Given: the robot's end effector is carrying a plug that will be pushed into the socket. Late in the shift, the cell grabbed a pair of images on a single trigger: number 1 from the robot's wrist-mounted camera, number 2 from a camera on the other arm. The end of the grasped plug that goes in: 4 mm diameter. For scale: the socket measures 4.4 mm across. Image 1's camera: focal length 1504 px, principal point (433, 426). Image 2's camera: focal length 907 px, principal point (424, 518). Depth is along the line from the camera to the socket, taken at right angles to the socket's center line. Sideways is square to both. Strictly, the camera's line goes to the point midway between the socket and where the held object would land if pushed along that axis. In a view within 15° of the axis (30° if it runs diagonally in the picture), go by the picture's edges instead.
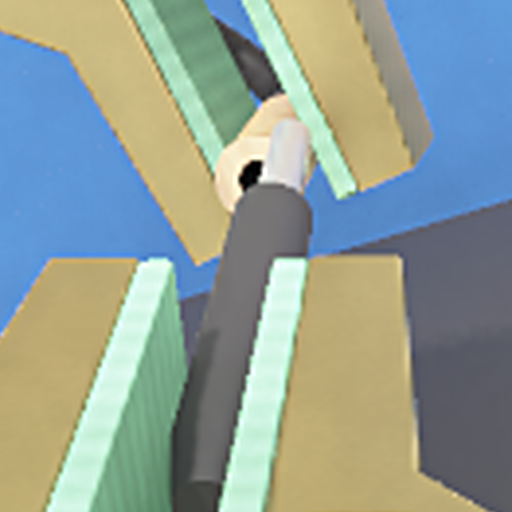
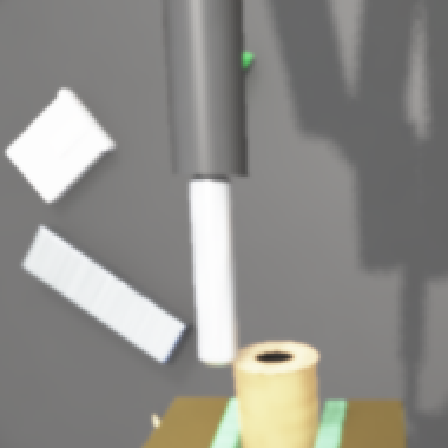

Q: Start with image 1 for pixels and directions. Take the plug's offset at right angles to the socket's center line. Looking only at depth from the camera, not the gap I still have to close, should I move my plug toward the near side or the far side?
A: Toward the far side.
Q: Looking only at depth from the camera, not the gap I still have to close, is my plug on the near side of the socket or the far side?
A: It's on the near side.
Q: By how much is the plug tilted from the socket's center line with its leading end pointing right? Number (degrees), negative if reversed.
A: -7
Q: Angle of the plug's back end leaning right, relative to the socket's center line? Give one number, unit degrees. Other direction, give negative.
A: 7
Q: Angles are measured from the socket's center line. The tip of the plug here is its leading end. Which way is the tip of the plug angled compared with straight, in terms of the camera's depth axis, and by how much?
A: Toward the camera, 6°
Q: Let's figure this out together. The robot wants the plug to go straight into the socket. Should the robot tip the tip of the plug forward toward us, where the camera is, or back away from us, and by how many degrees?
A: Back away from us, 6 degrees.
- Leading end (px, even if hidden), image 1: (292, 135)
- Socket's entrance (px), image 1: (260, 180)
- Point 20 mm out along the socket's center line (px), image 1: (220, 245)
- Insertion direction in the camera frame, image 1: [0.07, -0.43, 0.90]
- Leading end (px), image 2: (219, 362)
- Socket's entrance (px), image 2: (274, 357)
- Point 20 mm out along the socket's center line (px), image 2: (258, 155)
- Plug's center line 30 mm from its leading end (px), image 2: (203, 34)
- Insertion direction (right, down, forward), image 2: [-0.01, 0.87, 0.50]
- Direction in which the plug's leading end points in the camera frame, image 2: [-0.03, 0.94, 0.35]
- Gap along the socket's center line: 0.4 mm
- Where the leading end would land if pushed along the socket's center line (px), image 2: (219, 366)
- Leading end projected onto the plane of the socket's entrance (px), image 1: (293, 134)
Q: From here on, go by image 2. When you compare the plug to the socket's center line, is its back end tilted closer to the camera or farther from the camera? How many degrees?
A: Farther, 9°
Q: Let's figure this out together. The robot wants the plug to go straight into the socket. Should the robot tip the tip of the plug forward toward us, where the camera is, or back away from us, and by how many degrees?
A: Back away from us, 9 degrees.
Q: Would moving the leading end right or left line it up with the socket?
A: Right
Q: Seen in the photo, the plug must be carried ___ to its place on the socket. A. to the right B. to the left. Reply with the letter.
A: A
